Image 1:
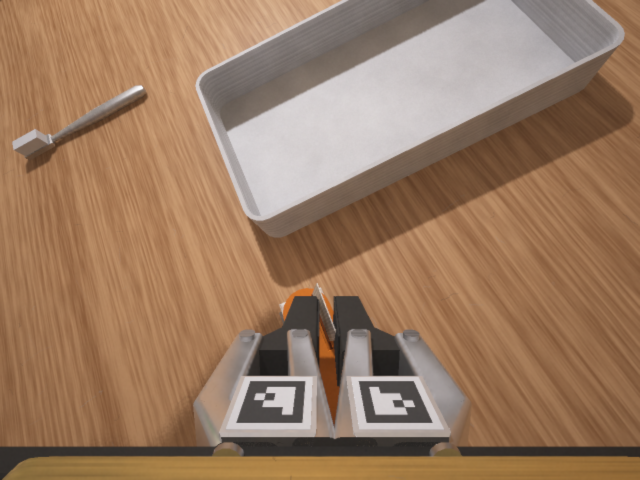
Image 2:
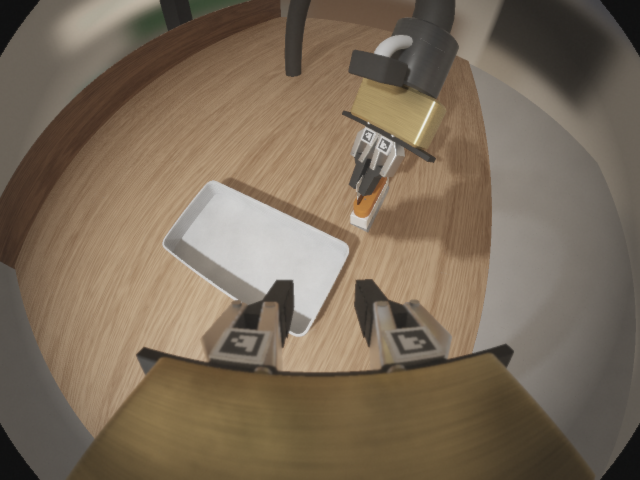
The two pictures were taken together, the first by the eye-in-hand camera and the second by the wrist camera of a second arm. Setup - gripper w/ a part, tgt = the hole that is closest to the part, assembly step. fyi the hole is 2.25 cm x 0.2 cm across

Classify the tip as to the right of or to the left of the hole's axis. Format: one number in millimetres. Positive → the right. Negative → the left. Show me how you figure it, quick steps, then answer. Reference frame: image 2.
Tip at (360, 199), hole at (362, 198)
Gap along the axis ≈ 1.0 mm
Pushed straight in, it lands at (360, 200)
Its miss has a component of 1.1 px to the left
Scale that way ≈ 0.78 px/mm
Offset = 1.1 / 0.78 = 1.4 mm
=> -1.4
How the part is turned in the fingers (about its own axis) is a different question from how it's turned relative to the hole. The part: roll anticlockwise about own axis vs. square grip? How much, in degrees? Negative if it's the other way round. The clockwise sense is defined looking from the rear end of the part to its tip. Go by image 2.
21
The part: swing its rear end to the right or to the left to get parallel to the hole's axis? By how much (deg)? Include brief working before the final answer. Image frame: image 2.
Tip at (360, 199)
30 mm back along its center line: (360, 181)
If it were straight, that would be at (361, 183)
The difference has a component of 0.6 px to the left
At about 0.85 px/mm, that's 0.6 / 0.85 = 0.7 mm
Its rear end leans asin(0.7 / 30) = 1° that way, so its tip points to the right
=> 1 degree right
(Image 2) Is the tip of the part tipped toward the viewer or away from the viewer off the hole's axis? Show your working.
If it were straight, the part would be seen about 39° from end-on
It's seen about 45° from end-on
Its rear end leans 45 - 39 = 6° away from the viewer, so its tip points toward the viewer
=> Toward
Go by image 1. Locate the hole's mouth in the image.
(321, 325)
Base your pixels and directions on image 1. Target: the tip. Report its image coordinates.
(319, 318)
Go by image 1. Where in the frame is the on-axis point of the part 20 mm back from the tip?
(323, 314)
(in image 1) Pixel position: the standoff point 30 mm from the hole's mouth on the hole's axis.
(321, 315)
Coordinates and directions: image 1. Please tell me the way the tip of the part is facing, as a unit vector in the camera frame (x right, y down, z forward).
[-0.09, 0.32, 0.94]
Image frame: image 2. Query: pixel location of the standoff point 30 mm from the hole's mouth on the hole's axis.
(362, 182)
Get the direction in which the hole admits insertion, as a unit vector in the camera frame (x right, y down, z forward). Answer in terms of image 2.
[0.14, 0.49, 0.86]
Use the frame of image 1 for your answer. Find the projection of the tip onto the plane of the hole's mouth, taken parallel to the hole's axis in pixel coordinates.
(319, 319)
